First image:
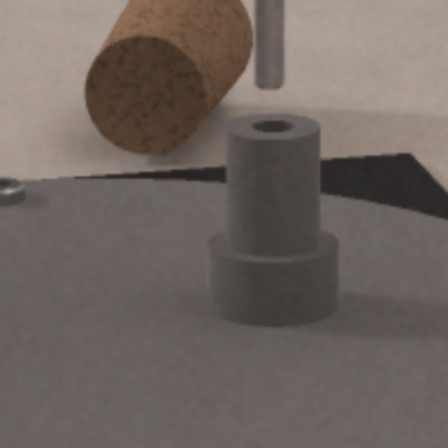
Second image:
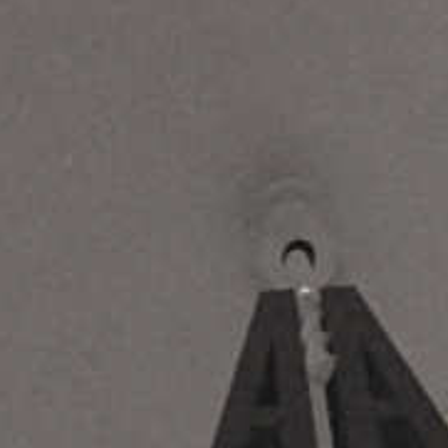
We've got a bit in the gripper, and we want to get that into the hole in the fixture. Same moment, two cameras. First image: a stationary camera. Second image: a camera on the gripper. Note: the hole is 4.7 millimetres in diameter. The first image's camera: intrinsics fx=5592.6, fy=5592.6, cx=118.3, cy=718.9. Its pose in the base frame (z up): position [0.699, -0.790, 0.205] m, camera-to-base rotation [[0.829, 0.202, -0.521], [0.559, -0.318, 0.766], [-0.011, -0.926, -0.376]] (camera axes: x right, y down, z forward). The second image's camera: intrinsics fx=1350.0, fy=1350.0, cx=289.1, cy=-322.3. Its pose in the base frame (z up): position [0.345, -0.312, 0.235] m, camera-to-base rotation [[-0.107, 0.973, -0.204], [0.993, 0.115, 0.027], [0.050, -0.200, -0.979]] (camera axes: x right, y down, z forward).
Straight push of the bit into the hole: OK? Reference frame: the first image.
Yes. It's lined up and straight, so guide it straight in.
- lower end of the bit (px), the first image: (269, 86)
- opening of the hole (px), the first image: (273, 126)
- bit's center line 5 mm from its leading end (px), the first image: (269, 41)
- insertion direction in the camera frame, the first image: [0.01, 0.93, 0.38]
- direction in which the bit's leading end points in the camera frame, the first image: [0.01, 0.93, 0.38]
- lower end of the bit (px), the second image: (296, 262)
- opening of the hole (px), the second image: (299, 256)
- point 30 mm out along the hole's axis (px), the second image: (313, 313)
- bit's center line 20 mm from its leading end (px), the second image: (306, 299)
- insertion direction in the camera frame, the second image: [-0.05, 0.20, 0.98]
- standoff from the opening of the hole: 5 mm
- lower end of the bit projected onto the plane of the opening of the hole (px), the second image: (294, 255)
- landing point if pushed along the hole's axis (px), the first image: (269, 127)
